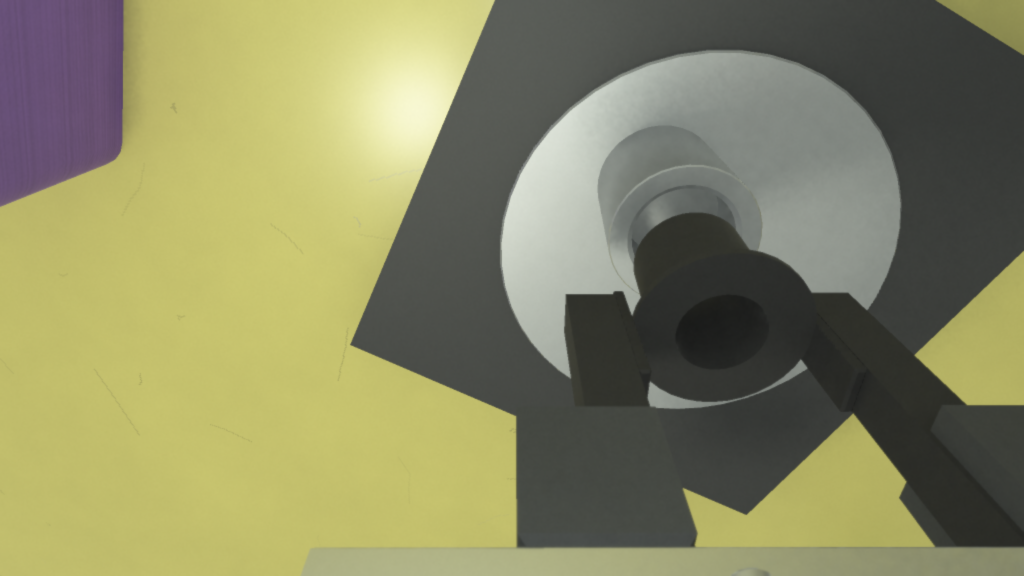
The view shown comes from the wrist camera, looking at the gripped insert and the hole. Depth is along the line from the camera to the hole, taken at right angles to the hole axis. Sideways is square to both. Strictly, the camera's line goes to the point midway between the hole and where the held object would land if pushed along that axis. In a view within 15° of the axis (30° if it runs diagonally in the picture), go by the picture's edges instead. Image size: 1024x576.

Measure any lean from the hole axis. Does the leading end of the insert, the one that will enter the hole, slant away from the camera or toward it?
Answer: toward

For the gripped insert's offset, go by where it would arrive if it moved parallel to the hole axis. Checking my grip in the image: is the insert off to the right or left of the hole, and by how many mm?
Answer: Left, 1.6 mm

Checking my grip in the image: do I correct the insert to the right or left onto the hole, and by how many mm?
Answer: Right, 1.6 mm
